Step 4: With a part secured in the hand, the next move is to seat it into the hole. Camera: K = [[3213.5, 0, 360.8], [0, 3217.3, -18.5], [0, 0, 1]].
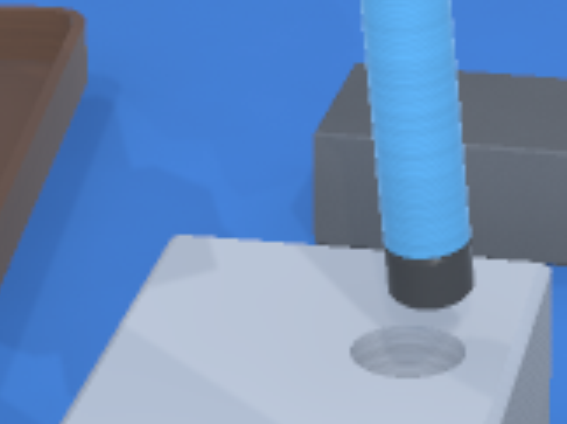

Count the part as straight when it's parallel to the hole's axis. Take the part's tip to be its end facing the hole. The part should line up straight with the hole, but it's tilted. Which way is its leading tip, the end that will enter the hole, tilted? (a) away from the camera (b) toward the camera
a
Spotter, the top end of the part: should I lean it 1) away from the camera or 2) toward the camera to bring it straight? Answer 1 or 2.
1
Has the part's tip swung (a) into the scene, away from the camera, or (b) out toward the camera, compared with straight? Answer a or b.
a
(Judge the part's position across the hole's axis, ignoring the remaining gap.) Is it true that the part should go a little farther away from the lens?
No
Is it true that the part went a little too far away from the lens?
Yes
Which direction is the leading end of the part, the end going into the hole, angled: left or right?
right
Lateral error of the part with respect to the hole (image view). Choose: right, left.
Right
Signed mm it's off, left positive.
-4 mm
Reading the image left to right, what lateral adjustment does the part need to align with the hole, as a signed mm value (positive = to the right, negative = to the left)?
-4 mm
